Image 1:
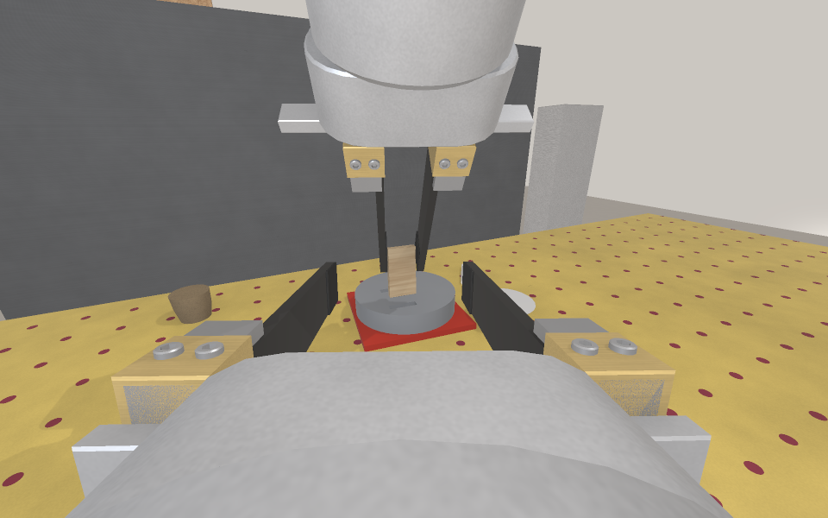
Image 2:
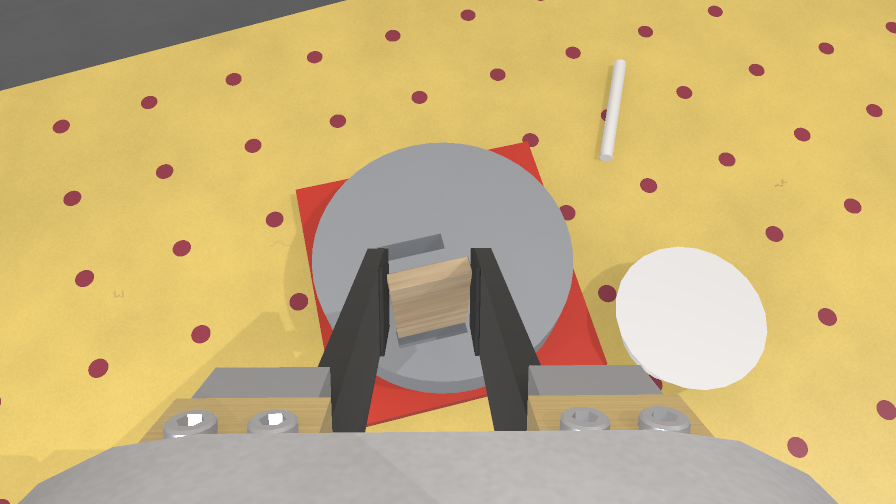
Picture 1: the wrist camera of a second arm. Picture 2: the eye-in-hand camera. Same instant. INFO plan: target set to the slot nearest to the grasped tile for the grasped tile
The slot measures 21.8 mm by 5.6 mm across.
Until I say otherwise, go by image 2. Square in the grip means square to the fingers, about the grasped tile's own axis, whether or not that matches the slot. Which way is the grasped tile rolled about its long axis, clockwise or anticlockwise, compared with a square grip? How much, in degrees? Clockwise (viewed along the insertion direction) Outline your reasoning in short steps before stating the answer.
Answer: Across its tip, its midline runs from (397, 331) to (464, 315)
Square in the fingers, that would run from (396, 323) to (465, 322)
So it's rolled about 13° anticlockwise
Answer: anticlockwise, 13°
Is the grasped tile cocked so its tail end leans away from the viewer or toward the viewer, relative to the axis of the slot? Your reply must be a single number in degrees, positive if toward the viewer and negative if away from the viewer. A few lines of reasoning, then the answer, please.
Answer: If it were straight, the grasped tile would be seen about 18° from end-on
It's seen about 18° from end-on
Its tail end leans 18 - 18 = 0°
Answer: 0
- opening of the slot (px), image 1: (402, 305)
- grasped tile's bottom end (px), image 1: (402, 294)
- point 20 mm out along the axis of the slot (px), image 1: (402, 282)
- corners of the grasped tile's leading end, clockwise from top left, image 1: (388, 295), (414, 291), (416, 293), (390, 297)
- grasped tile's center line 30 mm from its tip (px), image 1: (401, 258)
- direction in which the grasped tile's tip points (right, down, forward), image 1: [0.02, 0.93, 0.37]
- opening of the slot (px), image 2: (431, 332)
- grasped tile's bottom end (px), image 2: (431, 323)
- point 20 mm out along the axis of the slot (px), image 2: (431, 310)
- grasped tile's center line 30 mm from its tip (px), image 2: (429, 286)
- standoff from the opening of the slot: 9.5 mm
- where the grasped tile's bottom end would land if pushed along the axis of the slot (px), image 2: (431, 332)
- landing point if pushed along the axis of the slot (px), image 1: (402, 305)
